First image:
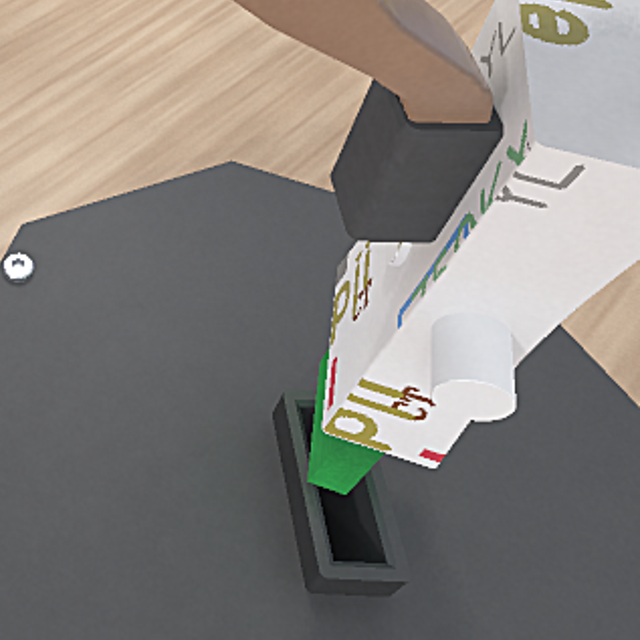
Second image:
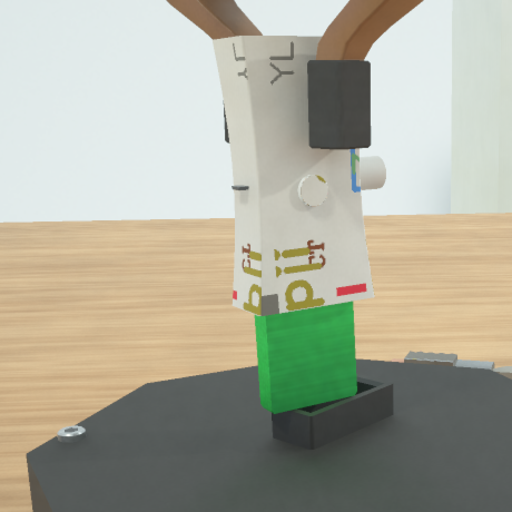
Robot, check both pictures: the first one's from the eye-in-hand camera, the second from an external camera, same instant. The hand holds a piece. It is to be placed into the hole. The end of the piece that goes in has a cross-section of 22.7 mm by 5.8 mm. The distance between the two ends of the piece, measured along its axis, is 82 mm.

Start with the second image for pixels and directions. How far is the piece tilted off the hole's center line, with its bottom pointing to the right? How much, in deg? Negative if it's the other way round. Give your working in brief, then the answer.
Bottom at (309, 401)
50 mm back along its center line: (297, 188)
If it were straight, that would be at (302, 188)
The difference has a component of 4.9 px to the left
At about 4.51 px/mm, that's 4.9 / 4.51 = 1.1 mm
Its rear end leans asin(1.1 / 50) = 1° that way, so its bottom points to the right
Answer: +1
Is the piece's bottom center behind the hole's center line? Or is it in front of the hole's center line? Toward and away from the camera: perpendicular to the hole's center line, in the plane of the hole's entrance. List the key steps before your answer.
The second image: bottom at (309, 401), hole at (334, 393)
The first image: bottom at (330, 426), hole at (342, 478)
Let g be the gap along the axis, d the offset away from the second image's camera, and s the offset to the right in the second image
s ≈ -5.8 mm
In the second image it looks -1.7 mm out along the axis: 0.95 g + 0.32 d = -1.7
In the first image it looks -6.0 mm across the axis (right is positive): 1.0 d - 0.03 s = -6.0
Solving: g = 0.3 mm, d = -6.2 mm
Answer: in front
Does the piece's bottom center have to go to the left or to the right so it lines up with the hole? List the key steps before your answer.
Bottom at (309, 401), hole at (334, 393)
Gap along the axis ≈ 0.3 mm
Pushed straight in, it lands at (310, 402)
Its miss has a component of 24.4 px to the left
Scale that way ≈ 4.19 px/mm
Offset = 24.4 / 4.19 = 5.8 mm
Answer: right
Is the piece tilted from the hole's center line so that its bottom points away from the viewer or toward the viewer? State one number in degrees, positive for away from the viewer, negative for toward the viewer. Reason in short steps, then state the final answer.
If it were straight, the piece would be seen about 71° from end-on
It's seen about 72° from end-on
Its rear end leans 72 - 71 = 1° away from the viewer, so its bottom points toward the viewer
Answer: -1
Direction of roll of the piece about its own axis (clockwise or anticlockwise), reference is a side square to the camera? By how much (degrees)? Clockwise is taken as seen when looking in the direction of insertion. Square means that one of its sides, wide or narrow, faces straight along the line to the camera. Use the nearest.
anticlockwise, 28°
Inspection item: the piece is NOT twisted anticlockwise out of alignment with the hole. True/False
True
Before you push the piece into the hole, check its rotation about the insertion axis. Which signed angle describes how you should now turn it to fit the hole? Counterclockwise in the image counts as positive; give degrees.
+18°
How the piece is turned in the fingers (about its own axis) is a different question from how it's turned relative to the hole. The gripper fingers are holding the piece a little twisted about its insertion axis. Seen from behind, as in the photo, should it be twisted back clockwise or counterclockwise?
Counterclockwise
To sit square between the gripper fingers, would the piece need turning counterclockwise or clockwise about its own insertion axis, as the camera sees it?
Counterclockwise
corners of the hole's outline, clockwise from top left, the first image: (301, 404), (348, 406), (389, 562), (335, 559)
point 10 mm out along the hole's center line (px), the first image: (361, 453)
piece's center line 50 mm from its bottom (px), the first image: (459, 255)
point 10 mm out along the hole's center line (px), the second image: (333, 354)
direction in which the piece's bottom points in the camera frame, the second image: [0.03, 0.97, 0.25]
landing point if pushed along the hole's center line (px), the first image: (329, 427)
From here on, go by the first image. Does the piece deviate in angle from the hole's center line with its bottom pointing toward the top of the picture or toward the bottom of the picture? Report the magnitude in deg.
0°
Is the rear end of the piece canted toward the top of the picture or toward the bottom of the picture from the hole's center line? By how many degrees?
0°
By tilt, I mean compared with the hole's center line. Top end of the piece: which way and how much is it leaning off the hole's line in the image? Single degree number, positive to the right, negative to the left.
2°
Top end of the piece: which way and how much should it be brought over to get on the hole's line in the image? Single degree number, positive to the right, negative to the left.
-2°
